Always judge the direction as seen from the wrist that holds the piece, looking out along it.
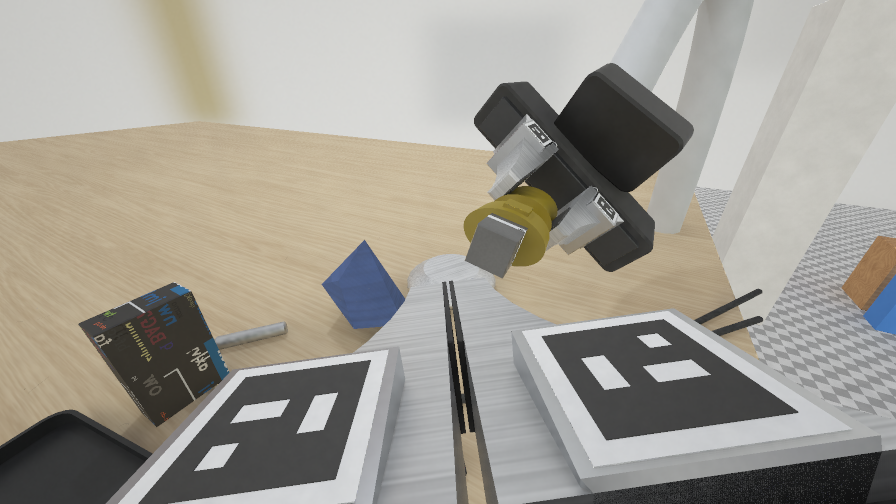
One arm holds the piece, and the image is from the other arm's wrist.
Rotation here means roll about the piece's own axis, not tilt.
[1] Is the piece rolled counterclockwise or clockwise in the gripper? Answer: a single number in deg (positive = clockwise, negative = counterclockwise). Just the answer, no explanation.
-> 26.2
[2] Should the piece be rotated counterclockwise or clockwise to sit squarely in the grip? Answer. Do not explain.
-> counterclockwise
